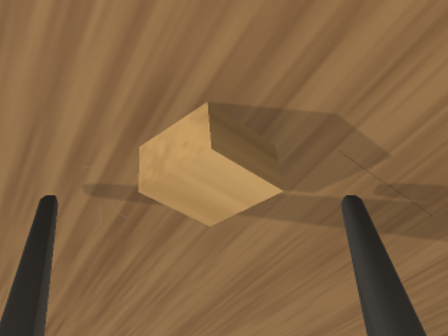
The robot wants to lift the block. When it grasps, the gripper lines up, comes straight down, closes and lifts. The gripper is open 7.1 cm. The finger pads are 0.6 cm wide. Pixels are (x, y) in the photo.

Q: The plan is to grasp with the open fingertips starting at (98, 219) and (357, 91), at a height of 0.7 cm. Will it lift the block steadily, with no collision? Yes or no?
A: Yes
